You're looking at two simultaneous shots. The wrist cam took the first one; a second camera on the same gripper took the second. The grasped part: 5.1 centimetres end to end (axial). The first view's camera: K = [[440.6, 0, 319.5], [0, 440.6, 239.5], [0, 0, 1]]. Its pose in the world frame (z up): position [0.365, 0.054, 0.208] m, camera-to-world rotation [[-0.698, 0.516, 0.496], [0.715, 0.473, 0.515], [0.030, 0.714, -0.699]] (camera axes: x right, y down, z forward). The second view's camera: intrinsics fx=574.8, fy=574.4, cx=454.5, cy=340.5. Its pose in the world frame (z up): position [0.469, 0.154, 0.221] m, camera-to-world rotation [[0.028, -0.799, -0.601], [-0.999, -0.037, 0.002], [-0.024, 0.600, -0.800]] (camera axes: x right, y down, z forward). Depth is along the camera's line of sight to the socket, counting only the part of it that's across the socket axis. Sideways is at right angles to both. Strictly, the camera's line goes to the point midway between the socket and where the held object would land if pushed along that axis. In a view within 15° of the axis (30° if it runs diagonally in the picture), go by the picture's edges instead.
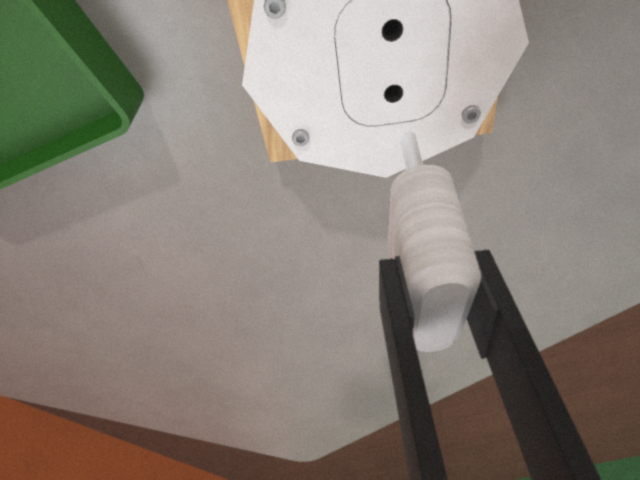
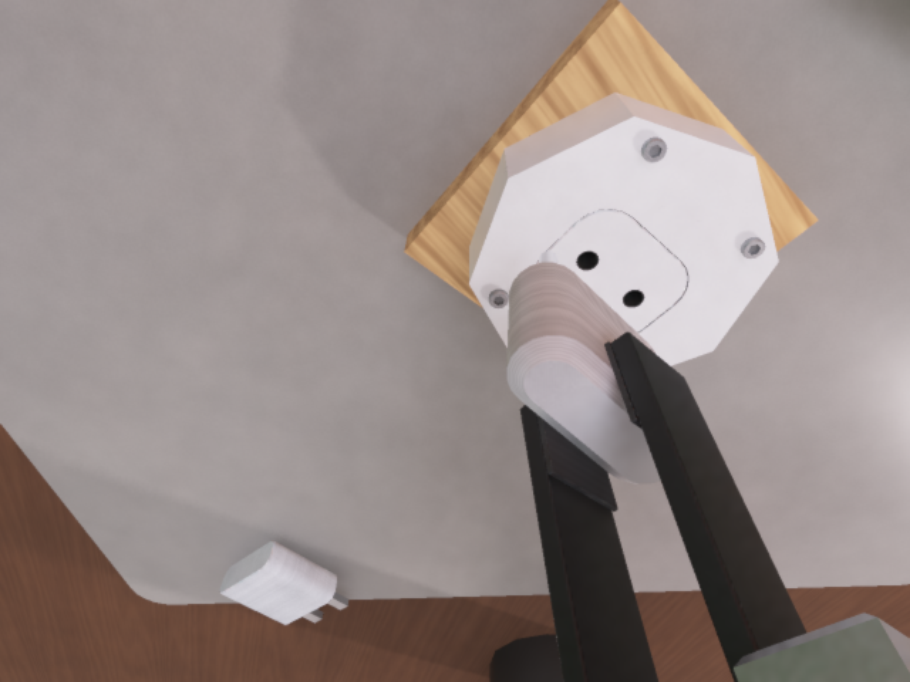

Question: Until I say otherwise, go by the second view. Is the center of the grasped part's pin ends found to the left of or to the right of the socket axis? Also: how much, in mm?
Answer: 8.6 mm left
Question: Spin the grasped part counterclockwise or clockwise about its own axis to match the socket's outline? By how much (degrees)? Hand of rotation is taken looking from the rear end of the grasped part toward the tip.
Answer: 3° counterclockwise
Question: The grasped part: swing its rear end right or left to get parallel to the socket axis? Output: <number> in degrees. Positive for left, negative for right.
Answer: -2
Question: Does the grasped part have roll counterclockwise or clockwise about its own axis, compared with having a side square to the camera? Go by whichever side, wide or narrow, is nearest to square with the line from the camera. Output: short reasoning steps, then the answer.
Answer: Across its tip, its midline runs from (569, 290) to (582, 279)
Square to the camera, that would run from (567, 287) to (585, 283)
So it's rolled about 32° counterclockwise
So: counterclockwise
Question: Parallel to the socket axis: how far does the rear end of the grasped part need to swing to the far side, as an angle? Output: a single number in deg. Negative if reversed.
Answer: 6
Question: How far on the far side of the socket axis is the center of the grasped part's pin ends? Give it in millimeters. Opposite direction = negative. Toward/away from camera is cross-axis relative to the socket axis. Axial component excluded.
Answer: -17.0
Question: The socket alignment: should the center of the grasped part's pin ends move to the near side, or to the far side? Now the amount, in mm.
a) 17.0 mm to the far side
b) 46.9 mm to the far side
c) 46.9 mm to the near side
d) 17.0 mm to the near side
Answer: a
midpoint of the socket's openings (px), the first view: (393, 63)
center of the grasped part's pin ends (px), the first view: (405, 163)
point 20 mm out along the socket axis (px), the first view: (404, 97)
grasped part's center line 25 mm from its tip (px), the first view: (419, 230)
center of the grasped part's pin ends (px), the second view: (576, 285)
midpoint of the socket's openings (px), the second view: (611, 280)
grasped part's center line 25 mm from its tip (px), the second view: (586, 341)
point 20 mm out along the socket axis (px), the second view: (626, 321)
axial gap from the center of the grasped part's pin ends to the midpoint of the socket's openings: 23.1 mm
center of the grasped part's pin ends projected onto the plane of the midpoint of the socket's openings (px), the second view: (563, 240)
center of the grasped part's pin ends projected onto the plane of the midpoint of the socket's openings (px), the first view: (393, 121)
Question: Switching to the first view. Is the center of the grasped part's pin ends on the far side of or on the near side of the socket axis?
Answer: far side
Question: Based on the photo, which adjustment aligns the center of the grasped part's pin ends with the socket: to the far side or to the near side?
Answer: near side
